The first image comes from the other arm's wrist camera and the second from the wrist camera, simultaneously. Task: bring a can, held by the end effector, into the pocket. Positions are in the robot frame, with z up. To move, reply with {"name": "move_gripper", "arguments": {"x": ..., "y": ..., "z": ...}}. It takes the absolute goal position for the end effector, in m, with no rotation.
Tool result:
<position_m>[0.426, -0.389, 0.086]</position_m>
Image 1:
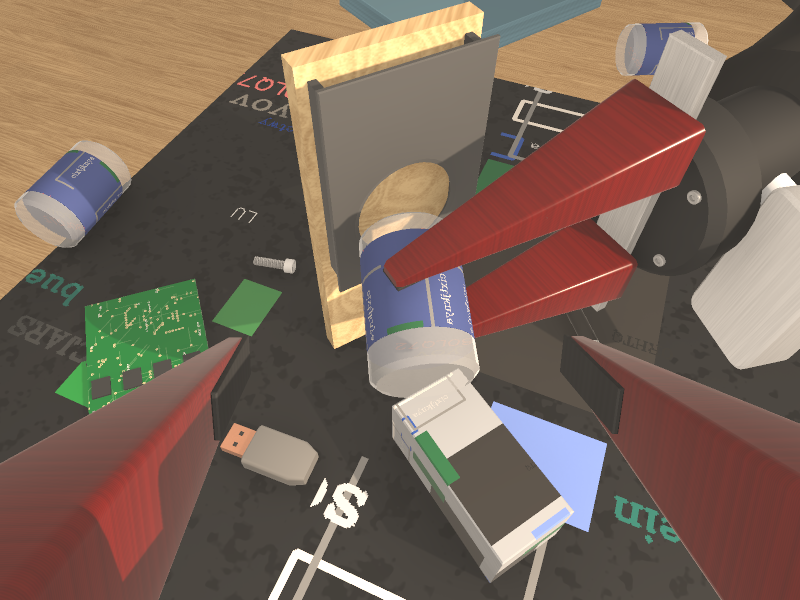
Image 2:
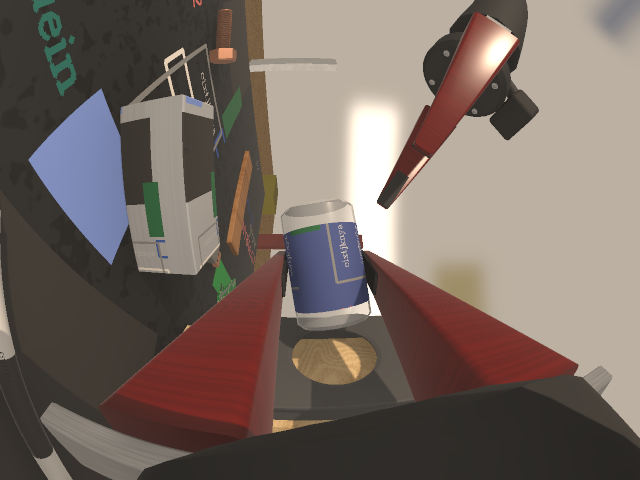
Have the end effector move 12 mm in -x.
{"name": "move_gripper", "arguments": {"x": 0.414, "y": -0.389, "z": 0.086}}
